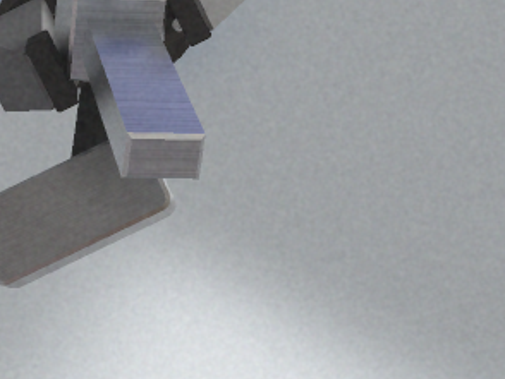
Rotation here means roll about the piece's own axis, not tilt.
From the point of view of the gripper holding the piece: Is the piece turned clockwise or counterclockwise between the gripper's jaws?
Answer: Counterclockwise
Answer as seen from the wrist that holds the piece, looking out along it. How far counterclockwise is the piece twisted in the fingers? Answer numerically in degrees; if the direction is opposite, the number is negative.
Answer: 31
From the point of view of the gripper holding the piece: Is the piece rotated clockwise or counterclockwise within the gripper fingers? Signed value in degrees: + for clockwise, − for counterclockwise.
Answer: -31
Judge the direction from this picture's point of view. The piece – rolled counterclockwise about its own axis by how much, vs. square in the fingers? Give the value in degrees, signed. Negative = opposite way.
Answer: -31
